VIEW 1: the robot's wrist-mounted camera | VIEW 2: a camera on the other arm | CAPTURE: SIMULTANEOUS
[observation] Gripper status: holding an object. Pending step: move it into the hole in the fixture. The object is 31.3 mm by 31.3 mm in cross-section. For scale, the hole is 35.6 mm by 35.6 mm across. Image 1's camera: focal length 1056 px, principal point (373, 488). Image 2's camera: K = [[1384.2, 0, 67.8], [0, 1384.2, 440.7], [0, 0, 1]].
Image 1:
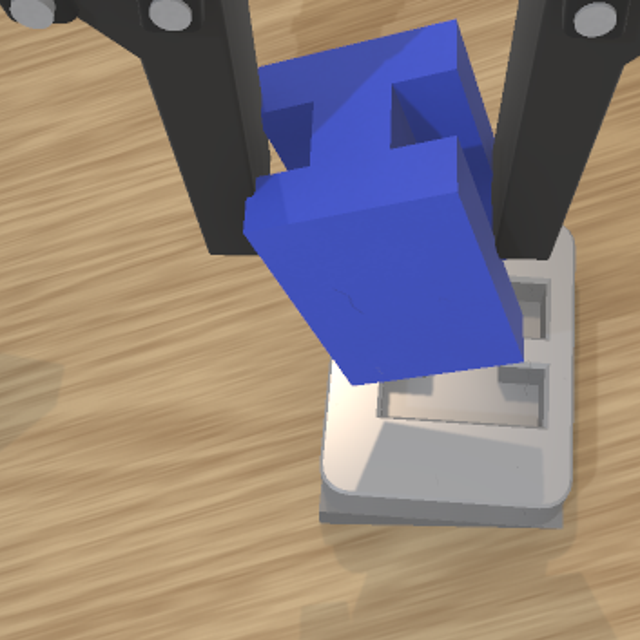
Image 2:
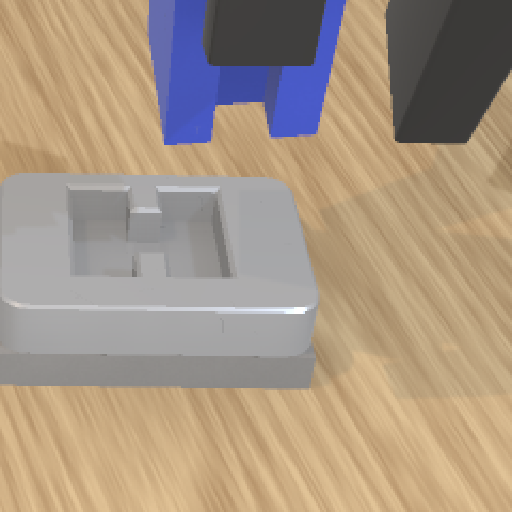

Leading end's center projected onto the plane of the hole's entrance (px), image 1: (424, 397)
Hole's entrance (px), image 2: (148, 229)
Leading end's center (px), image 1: (436, 299)

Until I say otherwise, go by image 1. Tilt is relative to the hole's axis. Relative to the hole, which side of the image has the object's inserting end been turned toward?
Right

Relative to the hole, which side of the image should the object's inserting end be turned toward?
Left

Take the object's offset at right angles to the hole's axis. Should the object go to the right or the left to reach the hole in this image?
The right

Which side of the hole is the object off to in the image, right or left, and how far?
Left, 7.3 mm
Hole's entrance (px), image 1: (465, 346)
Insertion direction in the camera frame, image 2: [-0.04, 0.73, 0.68]

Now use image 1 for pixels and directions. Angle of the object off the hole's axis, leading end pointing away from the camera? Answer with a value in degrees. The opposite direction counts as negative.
-1.8

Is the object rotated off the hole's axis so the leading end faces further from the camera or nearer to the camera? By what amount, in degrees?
Nearer, 1.8 degrees
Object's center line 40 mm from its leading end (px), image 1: (364, 153)
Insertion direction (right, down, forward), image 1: [0.00, 0.33, 0.94]
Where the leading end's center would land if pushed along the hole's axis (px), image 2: (207, 251)
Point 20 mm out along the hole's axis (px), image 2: (155, 155)

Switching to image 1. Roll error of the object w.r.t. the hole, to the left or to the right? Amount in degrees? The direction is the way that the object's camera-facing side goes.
Right, 3.3 degrees
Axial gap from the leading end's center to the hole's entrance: 43.2 mm

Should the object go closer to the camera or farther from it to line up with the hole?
Farther

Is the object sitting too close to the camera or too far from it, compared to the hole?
Too close
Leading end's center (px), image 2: (230, 81)
